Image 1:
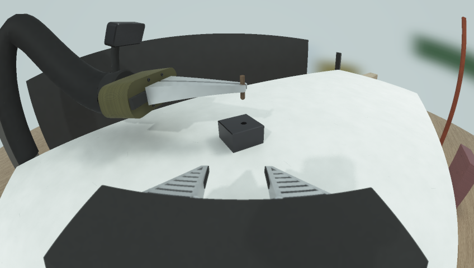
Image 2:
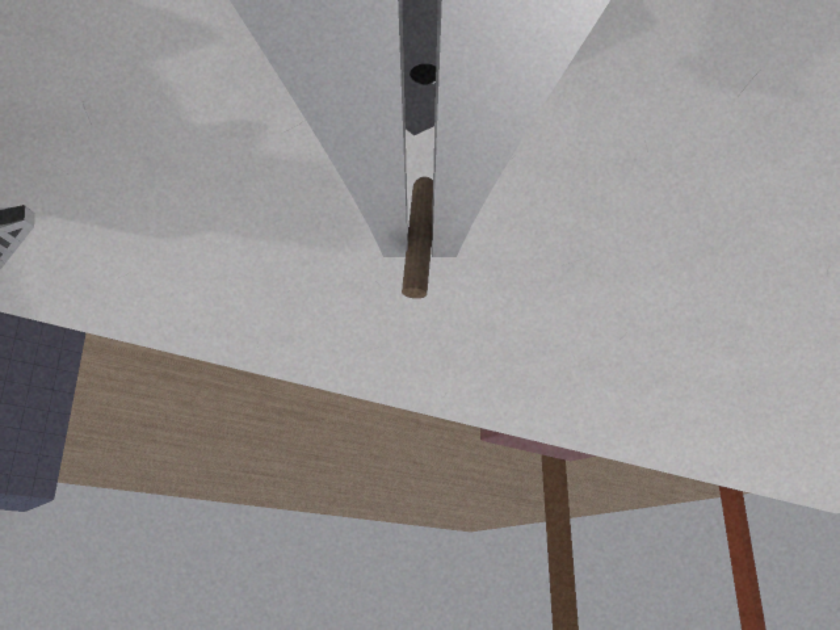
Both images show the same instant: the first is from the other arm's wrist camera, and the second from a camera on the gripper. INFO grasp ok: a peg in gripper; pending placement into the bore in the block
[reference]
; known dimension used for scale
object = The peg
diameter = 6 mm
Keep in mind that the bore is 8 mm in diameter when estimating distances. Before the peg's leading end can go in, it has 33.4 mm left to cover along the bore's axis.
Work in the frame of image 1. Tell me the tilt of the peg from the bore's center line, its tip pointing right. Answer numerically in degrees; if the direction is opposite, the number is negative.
0
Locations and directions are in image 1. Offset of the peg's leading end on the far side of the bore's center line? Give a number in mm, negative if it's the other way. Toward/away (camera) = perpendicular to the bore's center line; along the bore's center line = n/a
0.1
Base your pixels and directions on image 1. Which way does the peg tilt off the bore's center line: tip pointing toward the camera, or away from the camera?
Away
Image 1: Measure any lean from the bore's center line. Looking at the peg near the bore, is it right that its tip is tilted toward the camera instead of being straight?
No
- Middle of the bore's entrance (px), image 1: x=243, y=123
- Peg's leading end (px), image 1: x=242, y=99
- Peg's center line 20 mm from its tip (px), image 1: x=242, y=84
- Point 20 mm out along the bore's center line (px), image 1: x=243, y=109
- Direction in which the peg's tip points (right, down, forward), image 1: [0.03, 0.83, 0.56]
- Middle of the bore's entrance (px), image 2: x=425, y=74
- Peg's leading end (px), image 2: x=425, y=178
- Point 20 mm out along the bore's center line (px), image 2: x=425, y=135
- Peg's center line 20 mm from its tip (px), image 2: x=418, y=249
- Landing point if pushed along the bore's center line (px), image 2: x=425, y=73
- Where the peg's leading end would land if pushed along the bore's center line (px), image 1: x=243, y=123
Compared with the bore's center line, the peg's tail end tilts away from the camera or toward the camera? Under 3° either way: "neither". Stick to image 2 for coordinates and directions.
neither
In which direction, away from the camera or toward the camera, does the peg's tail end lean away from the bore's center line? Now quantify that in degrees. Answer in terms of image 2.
1° away
